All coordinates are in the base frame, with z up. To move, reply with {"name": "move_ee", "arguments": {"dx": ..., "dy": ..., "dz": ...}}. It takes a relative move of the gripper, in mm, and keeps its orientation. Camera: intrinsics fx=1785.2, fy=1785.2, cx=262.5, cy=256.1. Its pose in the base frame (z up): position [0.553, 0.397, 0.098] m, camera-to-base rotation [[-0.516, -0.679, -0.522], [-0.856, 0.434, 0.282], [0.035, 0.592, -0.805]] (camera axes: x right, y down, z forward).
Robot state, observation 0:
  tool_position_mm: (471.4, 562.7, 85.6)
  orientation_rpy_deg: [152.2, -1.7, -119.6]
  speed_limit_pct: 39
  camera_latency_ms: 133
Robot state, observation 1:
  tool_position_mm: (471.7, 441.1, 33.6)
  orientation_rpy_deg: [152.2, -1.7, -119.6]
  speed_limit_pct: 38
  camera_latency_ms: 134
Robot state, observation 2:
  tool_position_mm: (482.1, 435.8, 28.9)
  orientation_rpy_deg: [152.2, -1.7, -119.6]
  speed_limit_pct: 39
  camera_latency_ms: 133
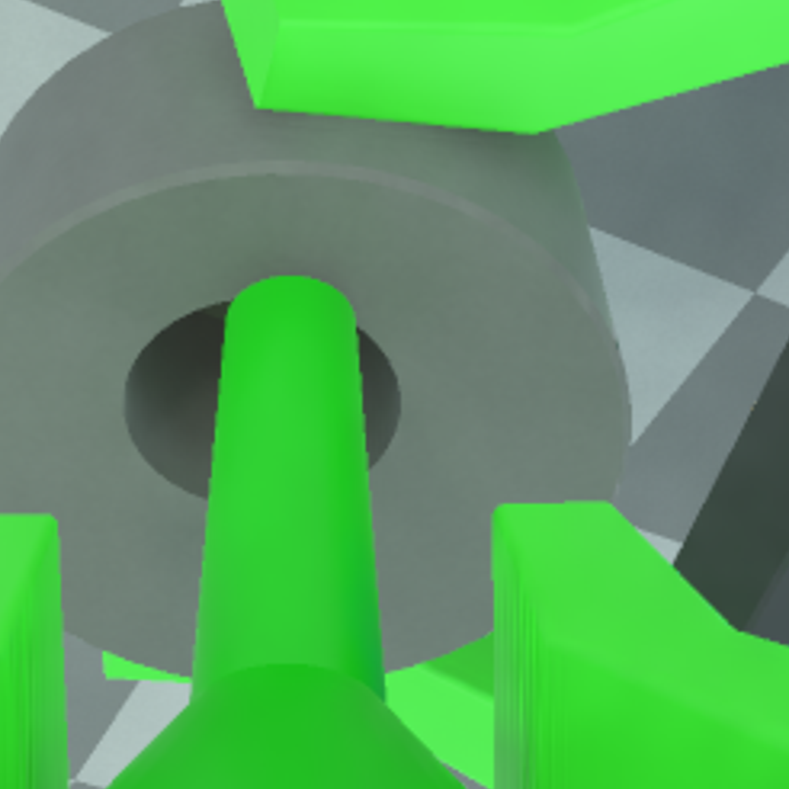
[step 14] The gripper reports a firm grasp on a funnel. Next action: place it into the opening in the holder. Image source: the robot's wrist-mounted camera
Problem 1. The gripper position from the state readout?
(482.1, 435.8, 28.9)

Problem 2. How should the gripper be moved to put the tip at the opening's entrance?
{"name": "move_ee", "arguments": {"dx": -6.1, "dy": 6.0, "dz": -0.7}}

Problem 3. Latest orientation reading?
[152.2, -1.7, -119.6]

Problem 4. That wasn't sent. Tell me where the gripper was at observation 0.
(471.4, 562.7, 85.6)
